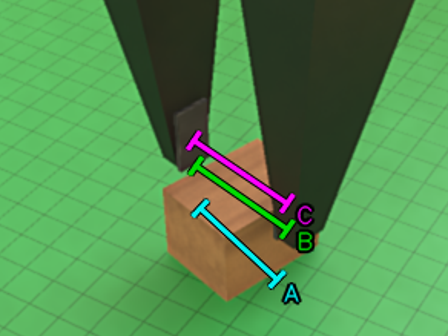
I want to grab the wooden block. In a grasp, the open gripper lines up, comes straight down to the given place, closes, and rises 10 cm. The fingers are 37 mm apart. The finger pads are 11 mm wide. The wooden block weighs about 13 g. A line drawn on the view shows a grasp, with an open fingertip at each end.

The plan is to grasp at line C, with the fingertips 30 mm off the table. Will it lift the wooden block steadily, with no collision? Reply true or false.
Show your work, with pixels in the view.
Open fingertips: [193, 140] and [287, 203]
Way in: clear.
Between the pads: nothing. They close 7 mm short of it.
Answer: false
